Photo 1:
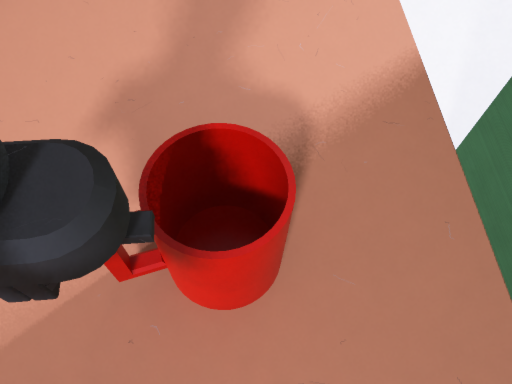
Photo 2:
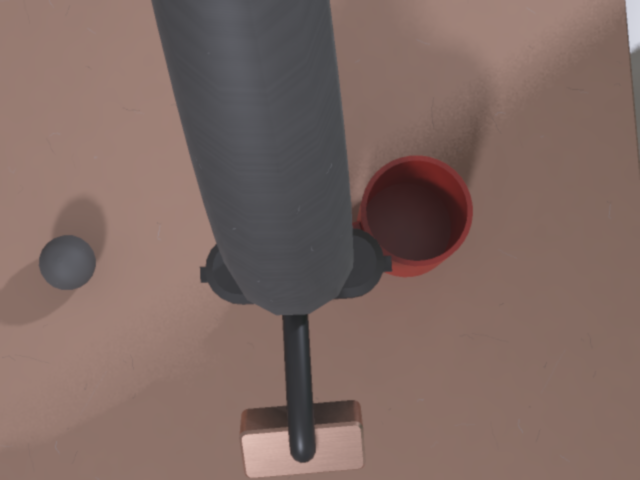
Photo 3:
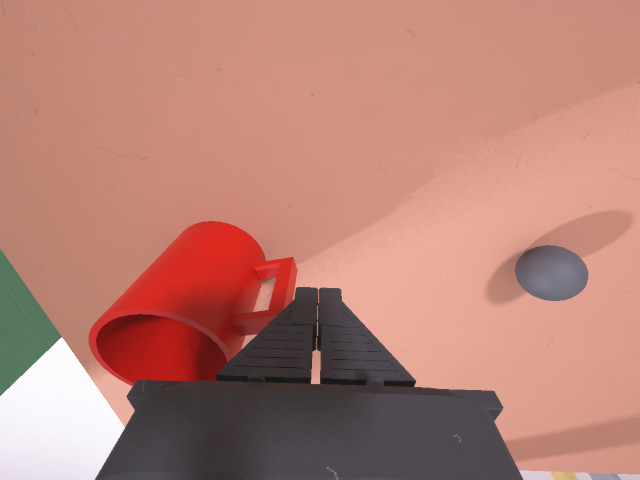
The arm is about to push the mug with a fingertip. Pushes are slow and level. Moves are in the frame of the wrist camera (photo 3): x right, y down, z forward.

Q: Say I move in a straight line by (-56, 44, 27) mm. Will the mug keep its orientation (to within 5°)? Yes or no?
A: No

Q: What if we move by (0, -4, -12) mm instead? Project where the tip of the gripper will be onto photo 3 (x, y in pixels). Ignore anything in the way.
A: (317, 298)

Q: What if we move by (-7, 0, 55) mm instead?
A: (308, 282)

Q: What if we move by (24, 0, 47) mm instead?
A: (355, 284)

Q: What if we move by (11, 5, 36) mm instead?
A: (337, 295)
